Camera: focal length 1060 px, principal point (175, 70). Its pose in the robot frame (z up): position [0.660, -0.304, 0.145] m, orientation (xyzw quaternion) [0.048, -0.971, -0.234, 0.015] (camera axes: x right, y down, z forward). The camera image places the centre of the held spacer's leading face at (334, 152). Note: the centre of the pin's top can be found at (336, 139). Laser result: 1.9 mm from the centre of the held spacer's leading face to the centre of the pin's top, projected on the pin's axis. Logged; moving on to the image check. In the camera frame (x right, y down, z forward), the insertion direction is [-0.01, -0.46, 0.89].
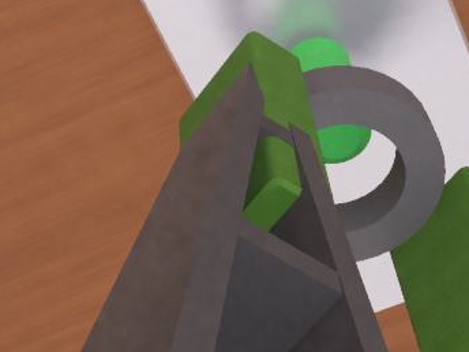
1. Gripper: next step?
It's lined up and straight, so guide it straight on.

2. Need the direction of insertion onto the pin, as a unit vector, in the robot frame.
[0.00, 0.00, -1.00]

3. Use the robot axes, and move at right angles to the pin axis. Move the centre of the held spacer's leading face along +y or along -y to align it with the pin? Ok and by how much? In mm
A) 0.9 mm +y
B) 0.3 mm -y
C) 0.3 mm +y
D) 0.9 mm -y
D

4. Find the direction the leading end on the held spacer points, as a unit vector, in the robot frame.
[0.00, 0.00, -1.00]

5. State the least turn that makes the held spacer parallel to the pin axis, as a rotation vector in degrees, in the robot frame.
[0, 0, 0]
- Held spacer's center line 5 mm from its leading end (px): (339, 174)
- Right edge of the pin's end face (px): (358, 134)
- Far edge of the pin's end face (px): (341, 158)
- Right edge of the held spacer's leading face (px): (432, 128)
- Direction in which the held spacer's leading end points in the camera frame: [-0.01, -0.45, 0.89]
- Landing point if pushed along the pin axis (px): (332, 145)
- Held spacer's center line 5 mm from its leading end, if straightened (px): (339, 174)
